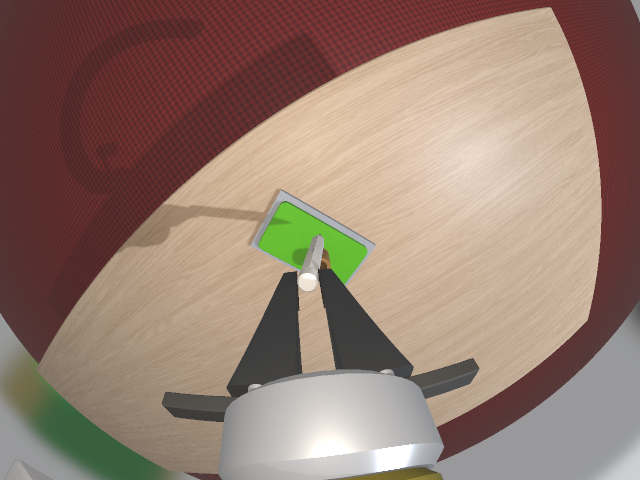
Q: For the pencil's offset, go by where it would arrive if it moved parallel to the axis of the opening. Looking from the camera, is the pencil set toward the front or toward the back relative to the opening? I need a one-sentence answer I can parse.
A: It is set toward the front.

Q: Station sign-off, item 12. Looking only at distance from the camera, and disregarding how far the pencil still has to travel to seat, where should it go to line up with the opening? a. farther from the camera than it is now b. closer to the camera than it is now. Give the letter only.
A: a

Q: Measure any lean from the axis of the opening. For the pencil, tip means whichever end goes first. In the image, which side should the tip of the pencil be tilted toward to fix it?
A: Left

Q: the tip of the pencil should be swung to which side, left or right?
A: left

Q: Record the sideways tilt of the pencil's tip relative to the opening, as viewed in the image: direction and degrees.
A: Right, 5°

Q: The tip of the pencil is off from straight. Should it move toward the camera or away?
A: toward

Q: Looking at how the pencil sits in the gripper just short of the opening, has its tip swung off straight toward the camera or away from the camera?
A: Its tip has swung 8° away from the camera.

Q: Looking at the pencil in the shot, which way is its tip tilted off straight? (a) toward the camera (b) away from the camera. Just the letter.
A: b
